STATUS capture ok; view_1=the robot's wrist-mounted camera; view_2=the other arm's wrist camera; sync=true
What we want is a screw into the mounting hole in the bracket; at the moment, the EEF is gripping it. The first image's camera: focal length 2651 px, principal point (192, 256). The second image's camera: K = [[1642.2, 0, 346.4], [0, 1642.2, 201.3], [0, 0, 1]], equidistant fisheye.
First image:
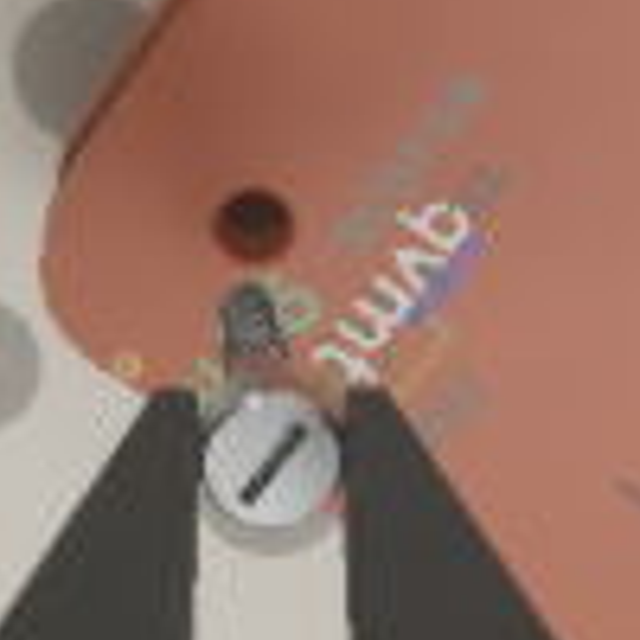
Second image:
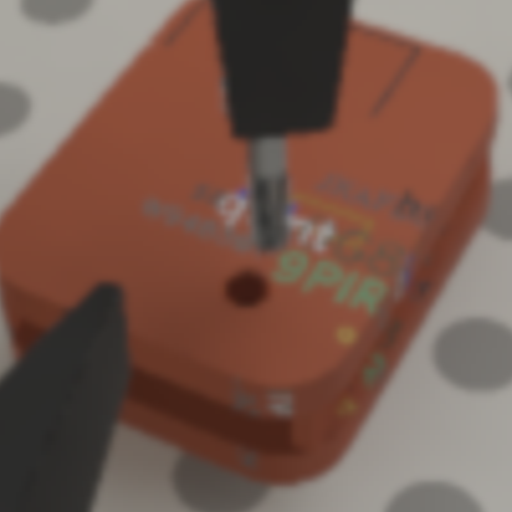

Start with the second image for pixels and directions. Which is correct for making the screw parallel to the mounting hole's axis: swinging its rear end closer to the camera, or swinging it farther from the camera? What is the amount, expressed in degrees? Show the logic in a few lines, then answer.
Tip at (271, 240)
10 mm back along its center line: (267, 180)
If it were straight, that would be at (268, 184)
The difference has a component of 3.5 px farther from the camera
At about 6.03 px/mm, that's 3.5 / 6.03 = 0.6 mm
Its rear end leans asin(0.6 / 10) = 3° that way, so its tip points closer to the camera
Answer: Closer, 3°
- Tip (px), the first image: (250, 312)
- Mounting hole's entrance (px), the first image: (253, 228)
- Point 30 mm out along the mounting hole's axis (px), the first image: (251, 388)
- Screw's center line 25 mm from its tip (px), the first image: (271, 456)
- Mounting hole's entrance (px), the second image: (246, 287)
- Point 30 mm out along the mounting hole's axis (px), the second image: (236, 116)
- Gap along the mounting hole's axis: 8.5 mm
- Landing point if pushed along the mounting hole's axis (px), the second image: (273, 284)
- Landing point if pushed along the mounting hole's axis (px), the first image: (251, 270)
